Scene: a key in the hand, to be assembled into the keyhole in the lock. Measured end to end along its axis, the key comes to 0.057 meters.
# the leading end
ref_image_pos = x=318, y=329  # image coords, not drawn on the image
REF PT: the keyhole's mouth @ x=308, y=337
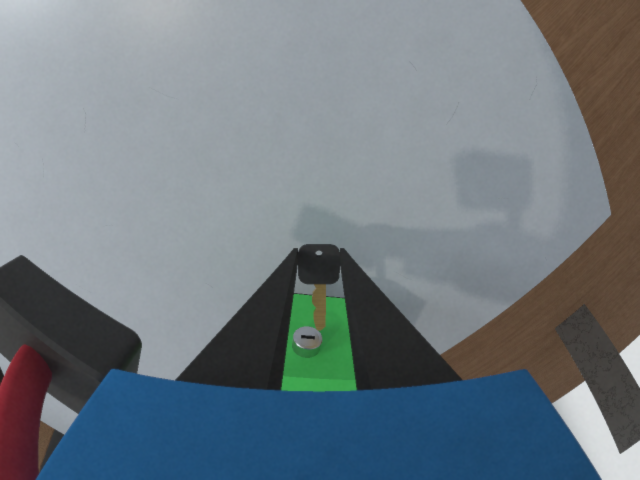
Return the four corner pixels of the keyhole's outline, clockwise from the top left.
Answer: x=301, y=334, x=314, y=336, x=314, y=339, x=301, y=338
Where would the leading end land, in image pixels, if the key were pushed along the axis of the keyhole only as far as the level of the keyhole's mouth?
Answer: x=317, y=333
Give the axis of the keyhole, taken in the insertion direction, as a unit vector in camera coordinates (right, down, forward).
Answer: [-0.15, 0.82, 0.55]
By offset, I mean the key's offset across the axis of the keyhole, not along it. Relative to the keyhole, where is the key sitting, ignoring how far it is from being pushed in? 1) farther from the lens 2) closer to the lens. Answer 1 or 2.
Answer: 1
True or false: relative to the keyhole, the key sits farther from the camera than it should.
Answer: True
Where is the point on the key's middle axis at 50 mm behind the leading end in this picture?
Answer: x=318, y=256
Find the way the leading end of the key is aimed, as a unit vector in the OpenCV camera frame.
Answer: [0.00, 0.94, 0.33]
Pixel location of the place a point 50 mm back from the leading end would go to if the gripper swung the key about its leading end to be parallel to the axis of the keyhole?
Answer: x=333, y=269
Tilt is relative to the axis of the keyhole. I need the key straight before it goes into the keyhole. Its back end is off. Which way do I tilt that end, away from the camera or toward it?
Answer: Toward the camera.
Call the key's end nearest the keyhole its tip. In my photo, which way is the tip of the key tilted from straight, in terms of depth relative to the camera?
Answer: Toward the camera
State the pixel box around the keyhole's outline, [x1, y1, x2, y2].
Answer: [301, 334, 314, 339]
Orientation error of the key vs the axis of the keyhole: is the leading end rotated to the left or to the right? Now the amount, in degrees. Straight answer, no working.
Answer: right, 11 degrees
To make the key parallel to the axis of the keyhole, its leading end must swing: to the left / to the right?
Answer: left
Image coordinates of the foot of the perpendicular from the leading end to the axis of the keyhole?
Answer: x=309, y=332
